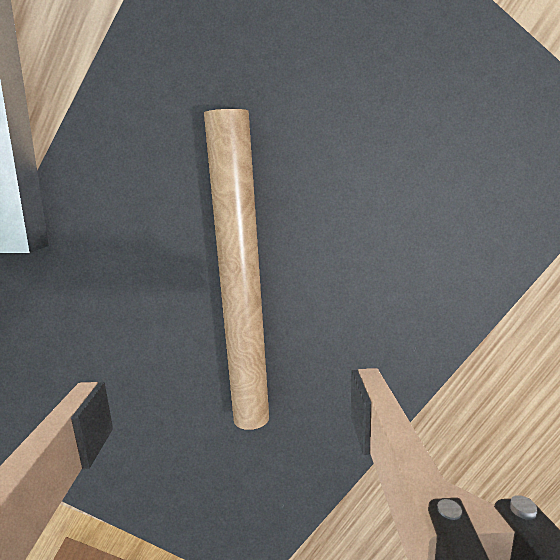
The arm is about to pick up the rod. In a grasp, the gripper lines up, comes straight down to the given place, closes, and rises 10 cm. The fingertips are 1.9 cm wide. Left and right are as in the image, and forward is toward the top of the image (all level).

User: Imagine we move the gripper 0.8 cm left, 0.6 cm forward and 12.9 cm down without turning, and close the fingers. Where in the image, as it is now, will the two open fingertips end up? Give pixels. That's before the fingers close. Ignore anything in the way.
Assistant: (171, 285) and (301, 279)

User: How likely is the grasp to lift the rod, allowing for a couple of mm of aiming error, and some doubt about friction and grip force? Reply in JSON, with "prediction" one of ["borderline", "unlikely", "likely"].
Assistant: {"prediction": "likely"}

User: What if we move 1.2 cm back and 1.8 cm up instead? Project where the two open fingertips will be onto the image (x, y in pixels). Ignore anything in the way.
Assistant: (92, 469) and (359, 455)

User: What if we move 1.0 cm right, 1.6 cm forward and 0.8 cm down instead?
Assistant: (141, 354) and (376, 342)
